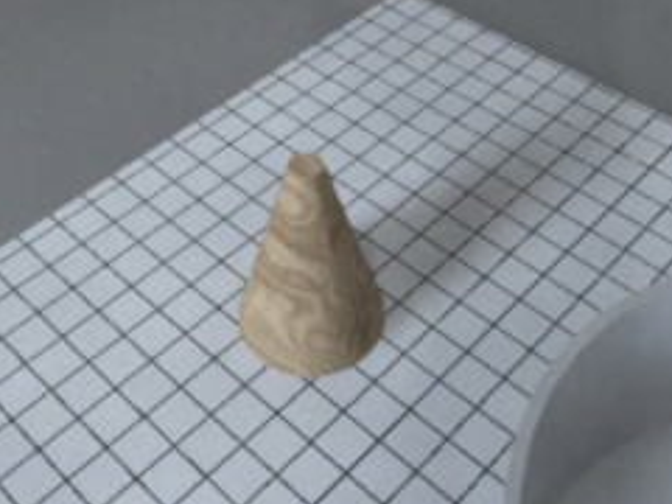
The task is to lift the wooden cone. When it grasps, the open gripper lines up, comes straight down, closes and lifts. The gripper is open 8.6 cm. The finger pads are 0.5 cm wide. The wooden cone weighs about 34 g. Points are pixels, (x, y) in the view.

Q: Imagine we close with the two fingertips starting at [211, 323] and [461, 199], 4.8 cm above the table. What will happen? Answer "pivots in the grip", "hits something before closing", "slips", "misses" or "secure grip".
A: misses
